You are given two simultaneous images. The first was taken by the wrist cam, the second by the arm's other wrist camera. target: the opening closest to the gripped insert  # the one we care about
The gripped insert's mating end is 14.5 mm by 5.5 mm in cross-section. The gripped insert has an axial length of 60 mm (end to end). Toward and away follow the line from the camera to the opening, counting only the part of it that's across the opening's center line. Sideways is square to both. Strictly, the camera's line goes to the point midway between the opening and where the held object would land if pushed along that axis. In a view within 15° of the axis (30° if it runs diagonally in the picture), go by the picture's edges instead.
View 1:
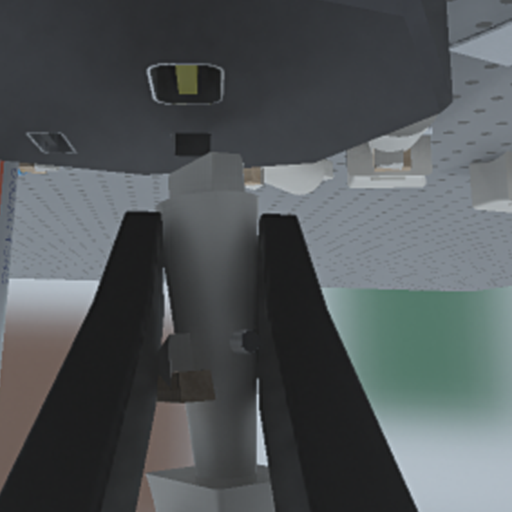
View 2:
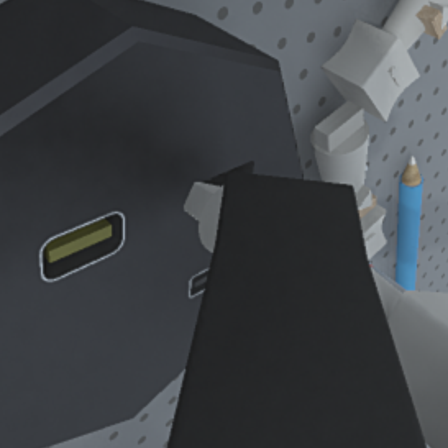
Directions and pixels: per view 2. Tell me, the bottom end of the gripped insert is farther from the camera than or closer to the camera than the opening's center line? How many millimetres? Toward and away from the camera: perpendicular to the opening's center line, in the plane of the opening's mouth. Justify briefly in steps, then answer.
View 2: tip at (215, 200), opening at (223, 185)
View 1: tip at (203, 164), opening at (192, 145)
Let g be the gap along the axis, d the offset away from view 2's camera, and s the offset downward in view 2
s ≈ 3.0 mm
In view 2 it looks 0.5 mm out along the axis: 0.81 g + 0.59 d - 0.01 s = 0.5
In view 1 it looks 1.8 mm across the axis (right is positive): -0.72 d - 0.7 s = 1.8
Solving: g = 4.6 mm, d = -5.4 mm
Answer: closer, 5.4 mm
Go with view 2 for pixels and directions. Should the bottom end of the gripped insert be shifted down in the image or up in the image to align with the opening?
up
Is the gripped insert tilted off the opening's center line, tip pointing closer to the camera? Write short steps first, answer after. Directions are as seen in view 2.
Tip at (215, 200)
30 mm back along its center line: (338, 287)
If it were straight, that would be at (339, 299)
The difference has a component of 6.7 px closer to the camera
At about 2.66 px/mm, that's 6.7 / 2.66 = 2.5 mm
Its tail end leans asin(2.5 / 30) = 5° that way, so its tip points farther from the camera
Answer: no
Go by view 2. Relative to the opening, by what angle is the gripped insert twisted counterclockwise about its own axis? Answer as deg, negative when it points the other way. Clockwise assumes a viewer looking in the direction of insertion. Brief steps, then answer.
Across its tip, its midline runs from (209, 212) to (221, 187)
Matched to the opening, that would run from (215, 212) to (216, 187)
So it's rolled about 30° clockwise
Answer: -30
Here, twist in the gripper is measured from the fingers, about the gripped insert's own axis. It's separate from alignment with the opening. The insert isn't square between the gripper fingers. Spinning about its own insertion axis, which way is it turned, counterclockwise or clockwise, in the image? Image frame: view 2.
clockwise
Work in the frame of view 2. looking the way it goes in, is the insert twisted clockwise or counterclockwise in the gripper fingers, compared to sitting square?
clockwise
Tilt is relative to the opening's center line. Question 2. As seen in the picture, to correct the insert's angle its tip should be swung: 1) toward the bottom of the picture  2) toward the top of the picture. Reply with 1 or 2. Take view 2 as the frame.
2
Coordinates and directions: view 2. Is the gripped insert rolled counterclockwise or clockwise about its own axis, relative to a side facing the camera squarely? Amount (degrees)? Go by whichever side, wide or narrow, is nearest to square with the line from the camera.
counterclockwise, 16°
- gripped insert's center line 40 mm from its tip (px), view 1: (223, 441)
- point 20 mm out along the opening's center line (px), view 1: (189, 268)
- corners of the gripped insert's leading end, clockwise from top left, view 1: (168, 174), (211, 151), (241, 154), (196, 176)
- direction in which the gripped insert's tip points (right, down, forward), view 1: [-0.06, -0.96, 0.28]
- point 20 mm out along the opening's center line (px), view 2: (297, 242)
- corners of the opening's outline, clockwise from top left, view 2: (192, 185), (254, 159), (251, 185), (190, 212)
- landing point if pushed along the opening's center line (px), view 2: (199, 187)
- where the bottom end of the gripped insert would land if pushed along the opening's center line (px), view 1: (203, 136)
